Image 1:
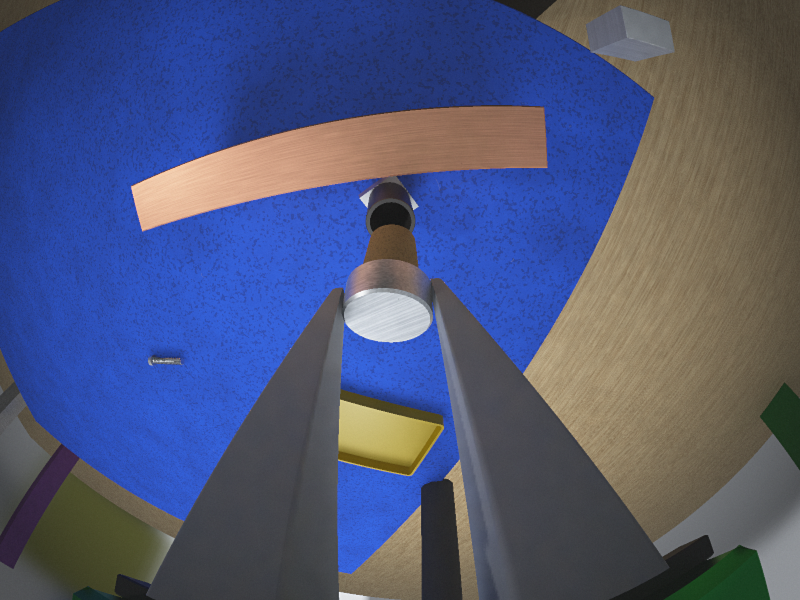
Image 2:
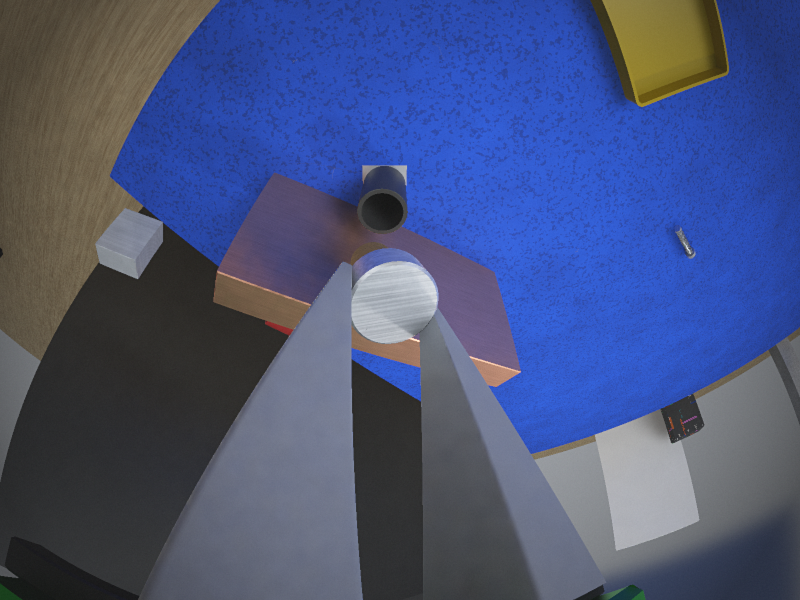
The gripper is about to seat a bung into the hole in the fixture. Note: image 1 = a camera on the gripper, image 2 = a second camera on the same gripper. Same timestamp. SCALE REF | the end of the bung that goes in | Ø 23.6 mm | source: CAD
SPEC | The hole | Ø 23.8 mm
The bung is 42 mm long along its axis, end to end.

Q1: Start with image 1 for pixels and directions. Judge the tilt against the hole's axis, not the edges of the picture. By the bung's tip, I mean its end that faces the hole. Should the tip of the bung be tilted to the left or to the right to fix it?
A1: The tip should be tilted to the left.
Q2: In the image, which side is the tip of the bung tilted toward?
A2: Right
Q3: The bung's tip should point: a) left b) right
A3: a
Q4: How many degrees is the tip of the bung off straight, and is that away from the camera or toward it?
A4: 18°, toward the camera
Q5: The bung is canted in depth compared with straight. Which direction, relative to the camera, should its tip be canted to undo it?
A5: Away from the camera
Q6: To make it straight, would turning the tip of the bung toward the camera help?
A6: No
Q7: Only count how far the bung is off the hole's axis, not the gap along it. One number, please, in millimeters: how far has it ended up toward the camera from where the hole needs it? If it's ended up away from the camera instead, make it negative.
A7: +5.6 mm
